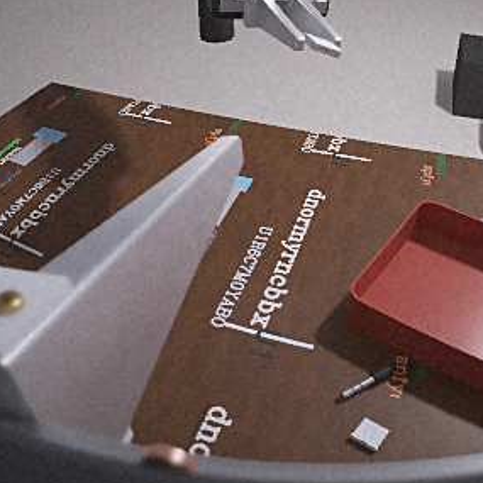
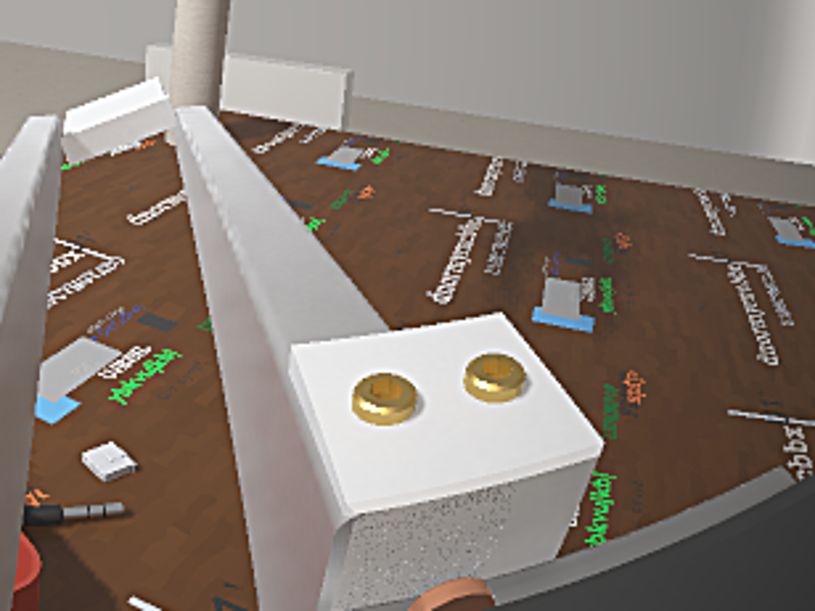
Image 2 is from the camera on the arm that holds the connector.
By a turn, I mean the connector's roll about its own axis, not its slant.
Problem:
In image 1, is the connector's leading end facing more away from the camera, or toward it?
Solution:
toward
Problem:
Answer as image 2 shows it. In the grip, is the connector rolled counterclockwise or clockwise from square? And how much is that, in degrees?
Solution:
18 degrees counterclockwise
